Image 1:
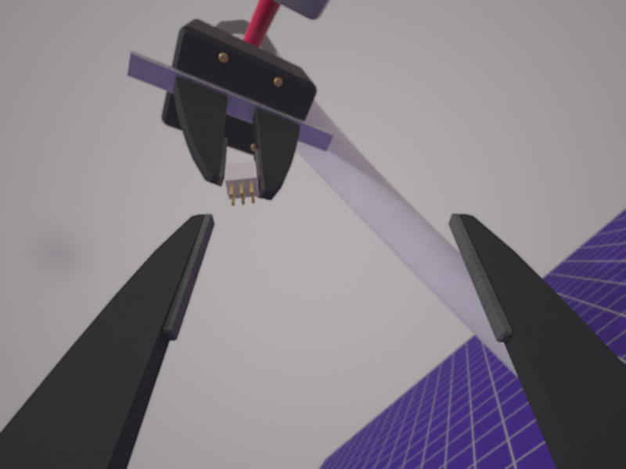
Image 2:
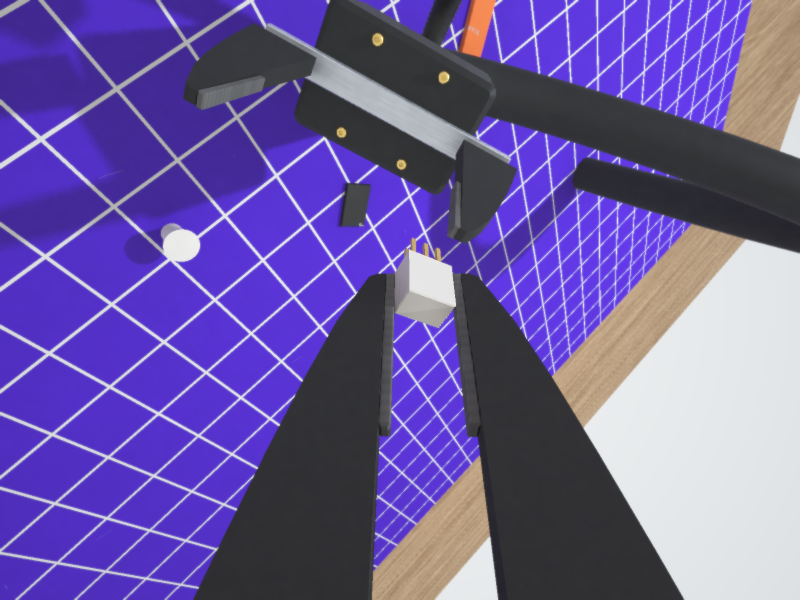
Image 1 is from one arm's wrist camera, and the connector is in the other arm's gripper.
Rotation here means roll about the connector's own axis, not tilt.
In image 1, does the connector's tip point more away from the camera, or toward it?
toward
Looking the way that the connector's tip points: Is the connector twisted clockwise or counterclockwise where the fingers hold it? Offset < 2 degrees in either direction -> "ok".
clockwise
